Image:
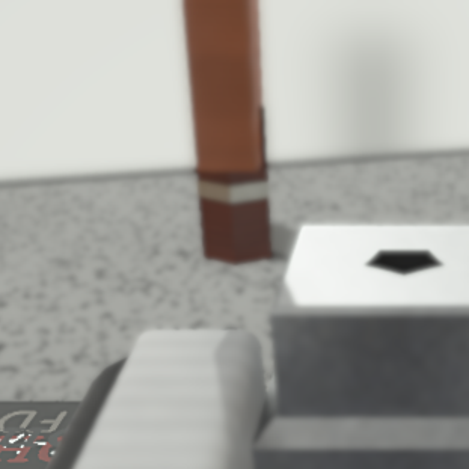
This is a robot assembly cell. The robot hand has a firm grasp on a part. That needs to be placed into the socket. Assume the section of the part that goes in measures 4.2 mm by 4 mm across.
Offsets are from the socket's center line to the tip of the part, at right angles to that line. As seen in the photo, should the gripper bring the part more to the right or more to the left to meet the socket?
It should bring it more to the right.
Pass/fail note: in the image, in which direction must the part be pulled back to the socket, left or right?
Right
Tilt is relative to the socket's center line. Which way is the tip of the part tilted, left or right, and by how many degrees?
Left, 2 degrees
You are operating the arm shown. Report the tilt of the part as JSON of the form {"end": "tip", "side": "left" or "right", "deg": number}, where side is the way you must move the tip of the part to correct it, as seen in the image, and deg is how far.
{"end": "tip", "side": "right", "deg": 2}
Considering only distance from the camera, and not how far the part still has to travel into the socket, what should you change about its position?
Move it closer to the camera
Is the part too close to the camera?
No.
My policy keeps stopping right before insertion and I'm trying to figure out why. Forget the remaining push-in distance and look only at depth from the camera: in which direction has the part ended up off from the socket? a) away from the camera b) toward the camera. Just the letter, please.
a
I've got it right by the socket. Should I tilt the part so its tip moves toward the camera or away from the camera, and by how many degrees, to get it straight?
Tip away from the camera, 2°
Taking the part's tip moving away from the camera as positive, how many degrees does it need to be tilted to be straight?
2°
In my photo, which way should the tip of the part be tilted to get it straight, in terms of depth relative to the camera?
Away from the camera
